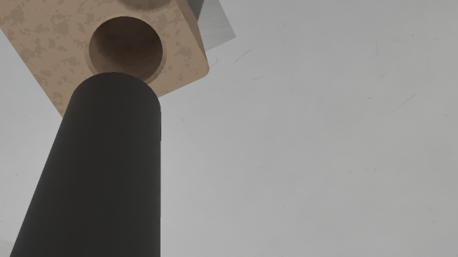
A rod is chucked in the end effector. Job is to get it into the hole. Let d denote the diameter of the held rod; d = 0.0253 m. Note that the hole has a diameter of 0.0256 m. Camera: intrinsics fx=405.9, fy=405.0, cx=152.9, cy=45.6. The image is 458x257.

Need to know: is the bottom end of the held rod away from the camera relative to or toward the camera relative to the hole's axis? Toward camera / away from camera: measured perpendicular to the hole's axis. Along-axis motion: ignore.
Away

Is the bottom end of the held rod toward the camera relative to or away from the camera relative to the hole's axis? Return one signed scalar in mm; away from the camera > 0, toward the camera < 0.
4.2

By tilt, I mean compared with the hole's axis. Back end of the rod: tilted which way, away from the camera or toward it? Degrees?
Away from the camera, 3°

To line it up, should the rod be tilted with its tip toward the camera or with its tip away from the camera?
Tilt it 3° with its tip away from the camera.
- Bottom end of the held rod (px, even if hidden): (115,110)
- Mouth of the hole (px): (125,53)
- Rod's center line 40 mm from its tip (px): (92,230)
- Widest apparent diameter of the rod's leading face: 83 px
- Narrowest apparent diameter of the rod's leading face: 69 px
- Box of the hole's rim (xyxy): [88, 17, 162, 86]
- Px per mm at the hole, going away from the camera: 2.7
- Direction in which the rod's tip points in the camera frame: [0.02, -0.42, 0.91]
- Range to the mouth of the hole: 14.0 cm
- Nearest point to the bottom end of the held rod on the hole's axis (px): (116,96)
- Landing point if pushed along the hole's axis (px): (124,64)
